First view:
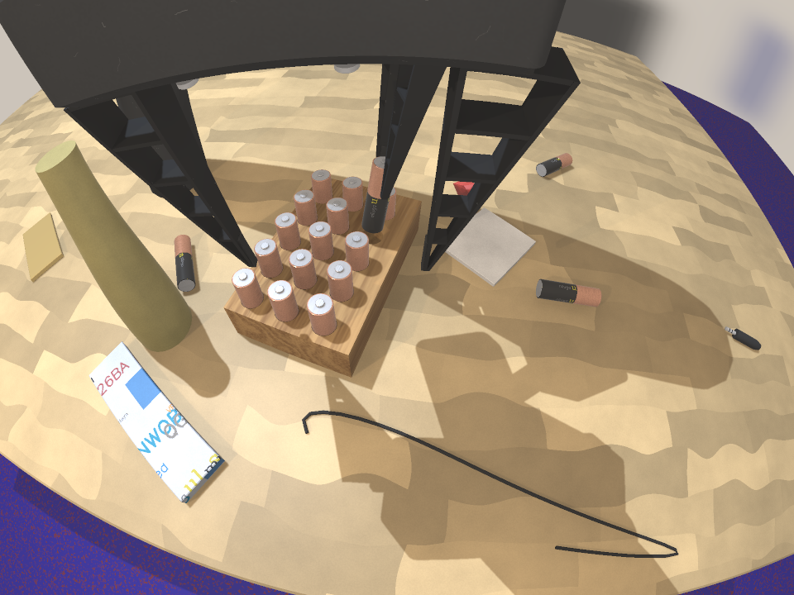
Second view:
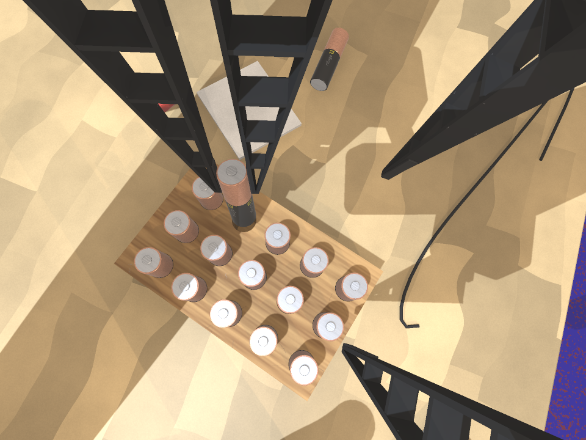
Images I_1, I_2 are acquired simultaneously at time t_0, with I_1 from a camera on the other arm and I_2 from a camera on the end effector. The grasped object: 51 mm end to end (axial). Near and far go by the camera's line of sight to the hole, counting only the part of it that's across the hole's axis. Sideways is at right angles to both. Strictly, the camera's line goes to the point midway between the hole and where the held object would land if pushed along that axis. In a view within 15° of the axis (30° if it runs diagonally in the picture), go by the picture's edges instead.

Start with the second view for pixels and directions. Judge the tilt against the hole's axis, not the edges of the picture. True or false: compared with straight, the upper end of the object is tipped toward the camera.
False
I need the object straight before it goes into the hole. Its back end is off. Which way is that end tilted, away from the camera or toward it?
Away from the camera.
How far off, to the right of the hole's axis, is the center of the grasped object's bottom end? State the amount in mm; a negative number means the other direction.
1
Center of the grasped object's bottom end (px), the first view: (372, 226)
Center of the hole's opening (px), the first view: (372, 236)
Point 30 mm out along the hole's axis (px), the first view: (372, 202)
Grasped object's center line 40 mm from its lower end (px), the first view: (382, 176)
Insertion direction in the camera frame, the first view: [-0.05, 0.57, 0.82]
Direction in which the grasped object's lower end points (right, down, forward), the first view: [-0.19, 0.60, 0.77]
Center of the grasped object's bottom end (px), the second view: (243, 215)
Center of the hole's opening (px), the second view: (244, 220)
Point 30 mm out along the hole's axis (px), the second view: (238, 206)
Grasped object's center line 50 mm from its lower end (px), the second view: (231, 171)
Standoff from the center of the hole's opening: 10 mm
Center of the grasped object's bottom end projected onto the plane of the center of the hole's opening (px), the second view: (245, 220)
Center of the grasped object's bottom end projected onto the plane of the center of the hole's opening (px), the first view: (372, 237)
